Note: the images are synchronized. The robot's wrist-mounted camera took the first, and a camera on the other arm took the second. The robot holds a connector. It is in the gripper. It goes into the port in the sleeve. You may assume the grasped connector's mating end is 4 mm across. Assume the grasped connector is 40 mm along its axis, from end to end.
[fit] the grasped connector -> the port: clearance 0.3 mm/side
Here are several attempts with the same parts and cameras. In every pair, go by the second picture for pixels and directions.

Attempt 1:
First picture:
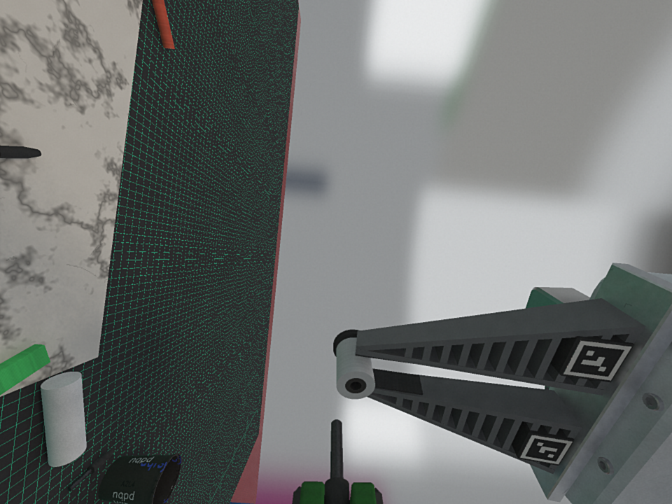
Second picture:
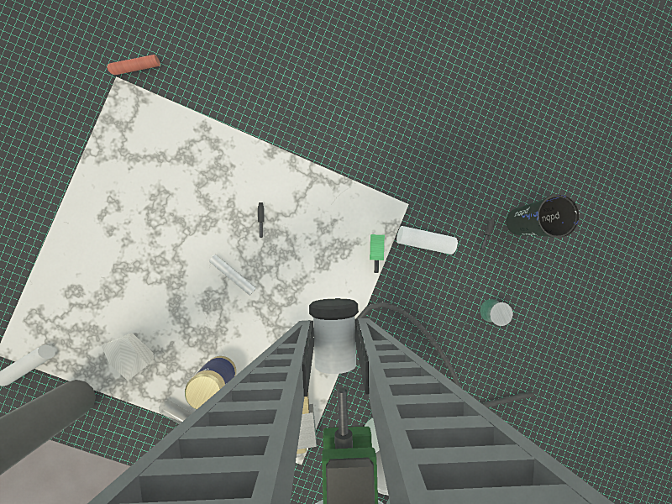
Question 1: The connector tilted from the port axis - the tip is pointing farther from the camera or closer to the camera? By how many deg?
0.0°

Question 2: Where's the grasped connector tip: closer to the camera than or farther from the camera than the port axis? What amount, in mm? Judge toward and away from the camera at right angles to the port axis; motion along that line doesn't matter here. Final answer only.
Farther, 7.7 mm
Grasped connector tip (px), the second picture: [342, 389]

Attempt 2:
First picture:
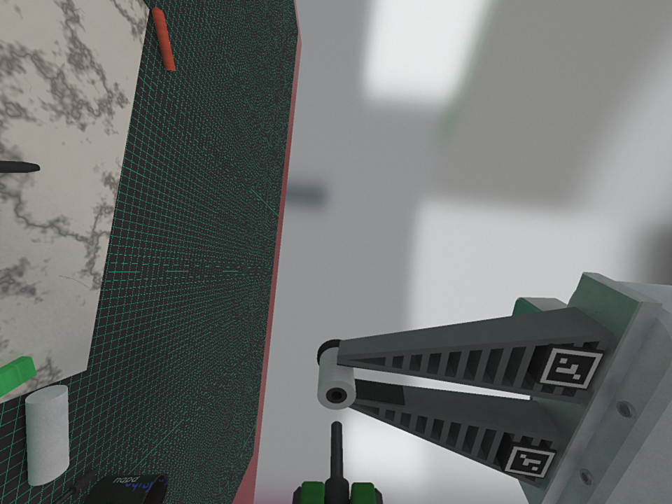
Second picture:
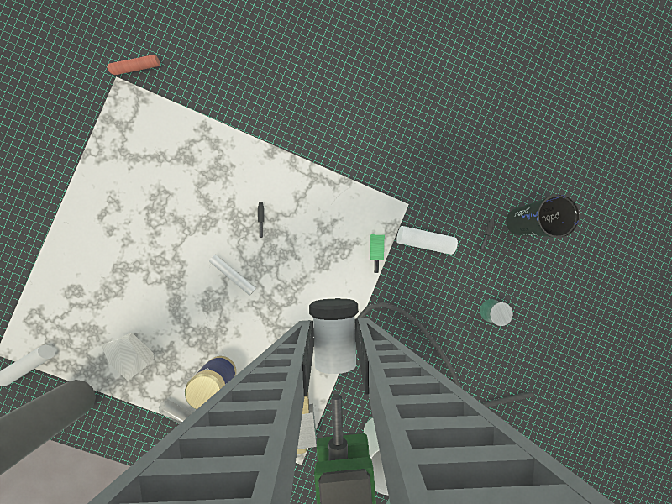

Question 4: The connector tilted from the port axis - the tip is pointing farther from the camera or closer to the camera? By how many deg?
Closer, 0.1°

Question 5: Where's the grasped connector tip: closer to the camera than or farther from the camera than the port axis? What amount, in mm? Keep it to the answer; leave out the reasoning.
0.0 mm
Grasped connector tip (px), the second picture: [336, 395]

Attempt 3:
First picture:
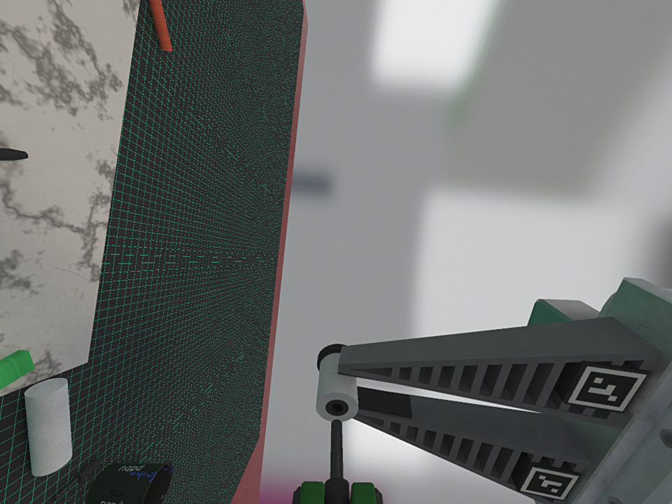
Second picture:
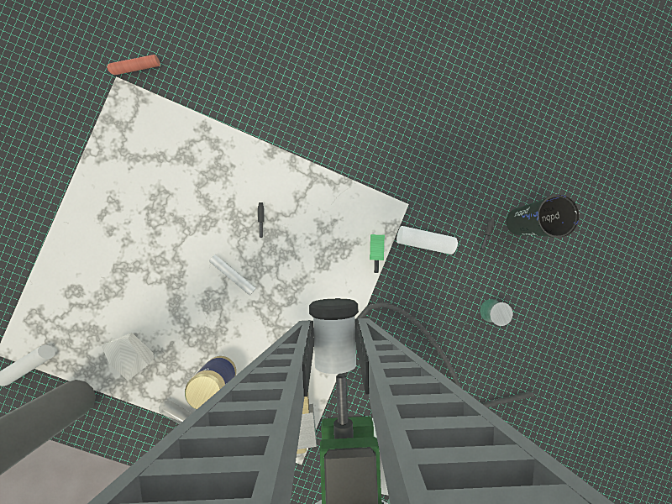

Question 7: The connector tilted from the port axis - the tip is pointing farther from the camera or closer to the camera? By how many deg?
Farther, 1.3°

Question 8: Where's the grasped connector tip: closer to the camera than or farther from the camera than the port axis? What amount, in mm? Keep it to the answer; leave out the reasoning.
0.0 mm
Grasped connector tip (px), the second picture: [341, 374]

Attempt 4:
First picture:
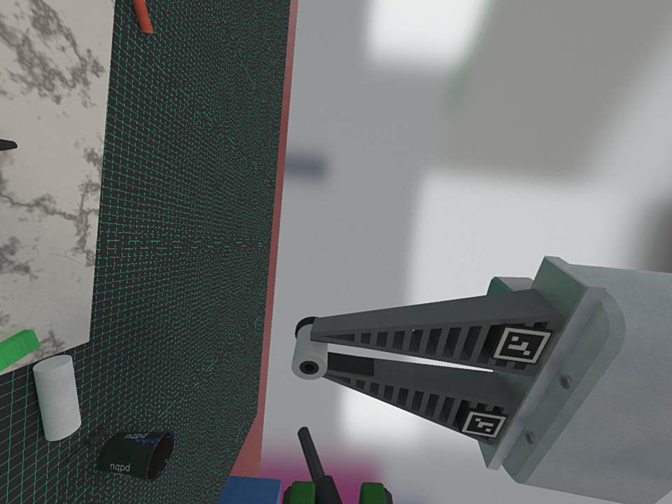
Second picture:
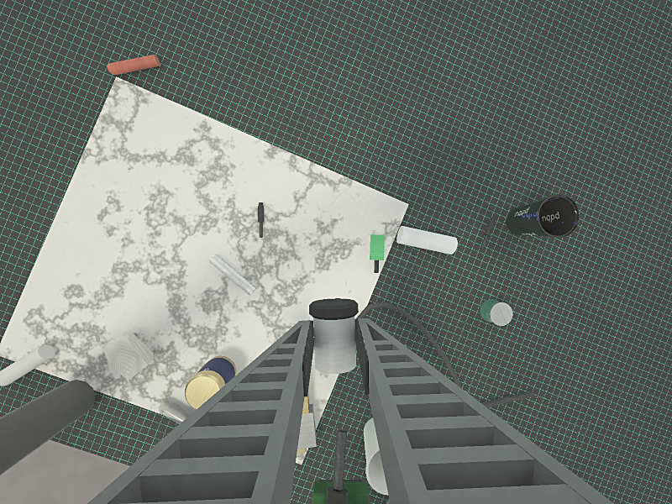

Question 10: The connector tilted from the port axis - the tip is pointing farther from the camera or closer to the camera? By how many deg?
Farther, 25.4°

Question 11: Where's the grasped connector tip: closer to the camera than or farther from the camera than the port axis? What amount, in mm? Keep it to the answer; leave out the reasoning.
0.0 mm
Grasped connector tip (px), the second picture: [341, 429]
